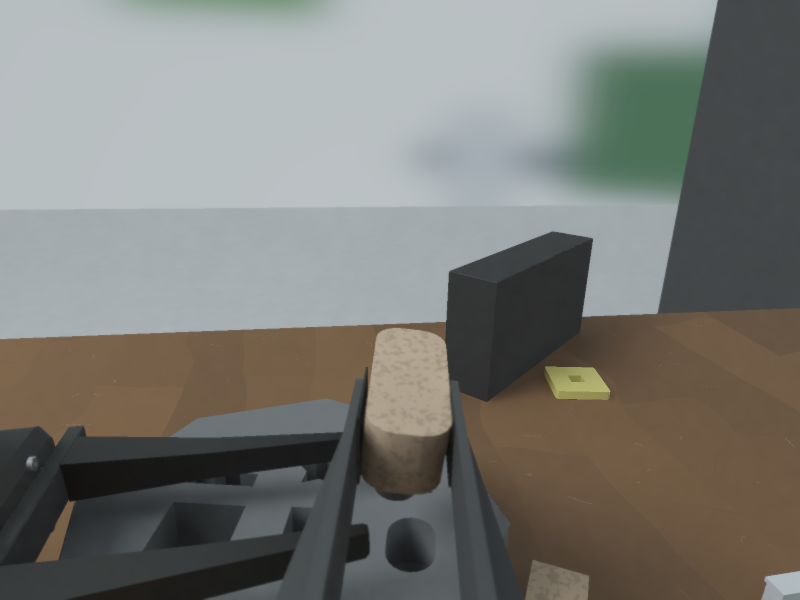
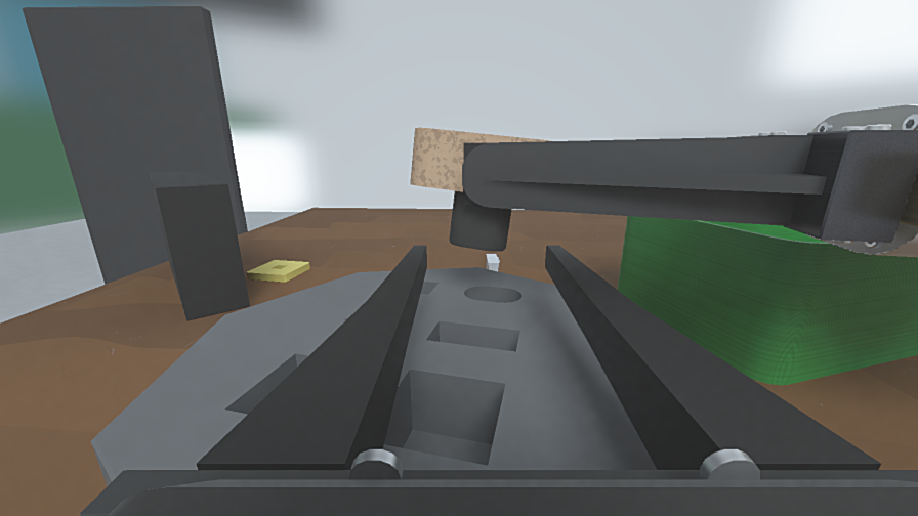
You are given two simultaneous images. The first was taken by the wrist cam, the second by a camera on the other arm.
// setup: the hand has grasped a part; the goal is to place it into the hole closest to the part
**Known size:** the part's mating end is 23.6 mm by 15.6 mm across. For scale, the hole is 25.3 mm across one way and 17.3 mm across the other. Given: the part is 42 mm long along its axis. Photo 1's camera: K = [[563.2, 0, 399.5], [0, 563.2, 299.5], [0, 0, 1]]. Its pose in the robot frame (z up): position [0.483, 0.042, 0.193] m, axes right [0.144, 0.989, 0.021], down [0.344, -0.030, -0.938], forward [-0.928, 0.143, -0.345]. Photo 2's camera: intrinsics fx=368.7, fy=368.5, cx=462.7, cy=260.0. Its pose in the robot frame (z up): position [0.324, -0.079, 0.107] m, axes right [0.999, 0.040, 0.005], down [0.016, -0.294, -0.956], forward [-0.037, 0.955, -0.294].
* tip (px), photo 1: [395, 476]
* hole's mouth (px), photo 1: [410, 543]
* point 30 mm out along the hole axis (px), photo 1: [413, 471]
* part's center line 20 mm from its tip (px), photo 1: [402, 430]
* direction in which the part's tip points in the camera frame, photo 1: [-0.11, 0.89, 0.44]
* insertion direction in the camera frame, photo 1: [-0.02, 0.94, 0.34]
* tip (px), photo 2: [477, 245]
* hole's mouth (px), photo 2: [492, 293]
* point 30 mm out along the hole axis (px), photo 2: [494, 226]
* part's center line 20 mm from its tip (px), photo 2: [483, 196]
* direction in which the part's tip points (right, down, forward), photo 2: [-0.12, 0.97, 0.22]
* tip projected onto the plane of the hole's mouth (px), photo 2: [476, 297]
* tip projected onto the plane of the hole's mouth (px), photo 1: [394, 529]

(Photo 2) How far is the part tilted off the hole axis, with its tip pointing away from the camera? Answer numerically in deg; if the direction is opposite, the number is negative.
-5

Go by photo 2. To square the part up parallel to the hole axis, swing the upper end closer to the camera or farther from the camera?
closer

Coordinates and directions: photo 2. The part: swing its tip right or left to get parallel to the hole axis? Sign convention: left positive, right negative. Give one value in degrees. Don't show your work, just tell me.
-6

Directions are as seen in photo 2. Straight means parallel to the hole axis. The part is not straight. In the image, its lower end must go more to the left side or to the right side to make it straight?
right

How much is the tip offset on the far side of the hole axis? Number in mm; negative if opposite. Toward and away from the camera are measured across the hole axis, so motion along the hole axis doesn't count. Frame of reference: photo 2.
-4.9

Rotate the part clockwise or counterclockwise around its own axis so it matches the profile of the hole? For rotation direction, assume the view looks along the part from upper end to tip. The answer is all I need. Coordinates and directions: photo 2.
clockwise

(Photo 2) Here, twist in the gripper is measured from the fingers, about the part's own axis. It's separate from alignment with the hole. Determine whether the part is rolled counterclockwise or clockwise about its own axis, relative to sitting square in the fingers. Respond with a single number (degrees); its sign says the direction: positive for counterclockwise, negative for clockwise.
0

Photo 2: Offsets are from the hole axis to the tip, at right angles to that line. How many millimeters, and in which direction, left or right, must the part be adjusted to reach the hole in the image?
7.1 mm, right

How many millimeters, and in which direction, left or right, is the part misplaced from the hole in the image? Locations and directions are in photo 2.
7.1 mm, left

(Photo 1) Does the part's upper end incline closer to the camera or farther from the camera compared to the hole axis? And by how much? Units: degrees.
6° closer

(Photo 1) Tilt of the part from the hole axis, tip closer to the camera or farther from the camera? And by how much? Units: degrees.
6° farther
